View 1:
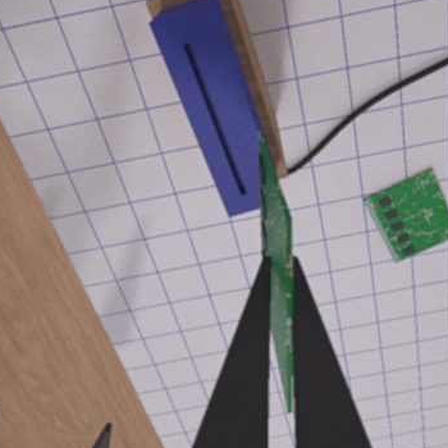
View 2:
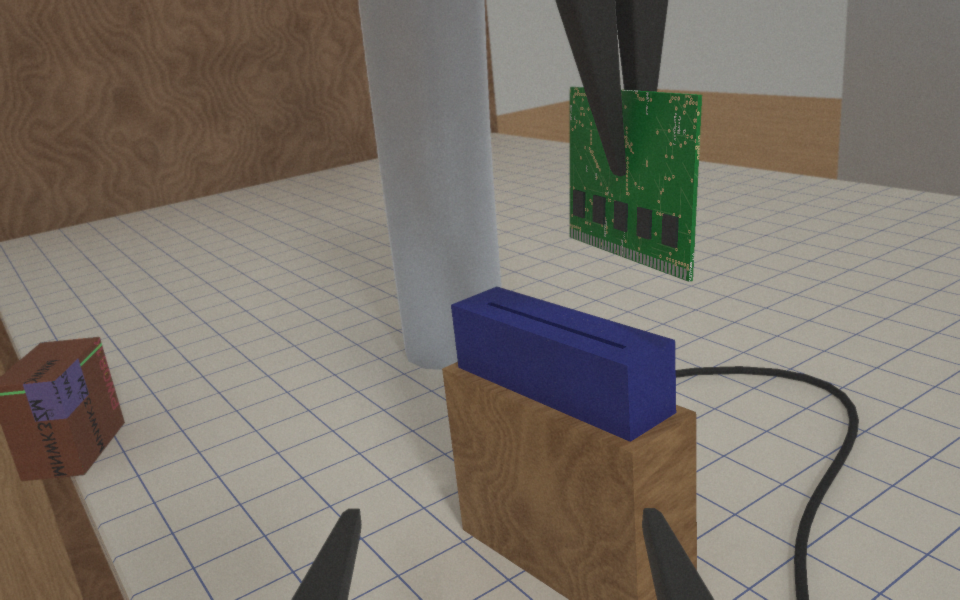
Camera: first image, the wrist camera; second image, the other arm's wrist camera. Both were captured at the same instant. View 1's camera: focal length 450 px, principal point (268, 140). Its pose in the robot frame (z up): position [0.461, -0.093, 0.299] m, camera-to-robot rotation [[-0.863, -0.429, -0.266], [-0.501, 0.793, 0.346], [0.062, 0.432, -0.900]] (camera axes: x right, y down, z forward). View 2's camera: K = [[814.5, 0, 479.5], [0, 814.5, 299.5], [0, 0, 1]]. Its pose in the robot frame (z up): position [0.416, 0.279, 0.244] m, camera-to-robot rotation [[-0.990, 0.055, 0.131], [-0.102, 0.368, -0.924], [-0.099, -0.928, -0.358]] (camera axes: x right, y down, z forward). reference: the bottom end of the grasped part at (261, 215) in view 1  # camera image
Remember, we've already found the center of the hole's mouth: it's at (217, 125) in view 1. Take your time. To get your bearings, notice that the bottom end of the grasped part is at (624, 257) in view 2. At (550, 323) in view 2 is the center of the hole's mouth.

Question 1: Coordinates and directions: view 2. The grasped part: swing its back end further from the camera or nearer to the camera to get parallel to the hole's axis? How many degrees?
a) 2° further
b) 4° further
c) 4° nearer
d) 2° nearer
c
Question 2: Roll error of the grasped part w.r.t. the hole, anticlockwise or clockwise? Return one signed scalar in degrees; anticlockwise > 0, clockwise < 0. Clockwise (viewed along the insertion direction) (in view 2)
-16
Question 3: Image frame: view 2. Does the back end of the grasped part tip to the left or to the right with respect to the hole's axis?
Right
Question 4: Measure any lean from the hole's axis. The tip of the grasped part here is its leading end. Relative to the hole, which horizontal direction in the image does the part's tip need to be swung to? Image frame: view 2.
Right
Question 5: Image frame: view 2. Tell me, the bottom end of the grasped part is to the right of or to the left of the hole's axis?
Right
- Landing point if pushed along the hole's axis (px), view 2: (627, 334)
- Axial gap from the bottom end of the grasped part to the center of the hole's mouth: 30.5 mm
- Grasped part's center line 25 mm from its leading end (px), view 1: (271, 254)
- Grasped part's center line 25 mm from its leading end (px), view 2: (626, 188)
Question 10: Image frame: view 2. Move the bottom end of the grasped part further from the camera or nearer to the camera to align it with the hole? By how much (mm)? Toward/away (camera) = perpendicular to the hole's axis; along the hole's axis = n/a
14.5 mm further
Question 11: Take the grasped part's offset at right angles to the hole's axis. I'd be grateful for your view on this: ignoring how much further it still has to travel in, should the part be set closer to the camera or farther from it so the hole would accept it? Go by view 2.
farther
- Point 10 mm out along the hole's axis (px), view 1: (216, 134)
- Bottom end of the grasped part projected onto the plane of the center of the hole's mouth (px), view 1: (258, 177)
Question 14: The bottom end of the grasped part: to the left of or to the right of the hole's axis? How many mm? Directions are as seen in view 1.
18.5 mm right
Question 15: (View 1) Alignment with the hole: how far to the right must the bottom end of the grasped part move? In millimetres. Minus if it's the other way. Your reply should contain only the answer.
-18.5
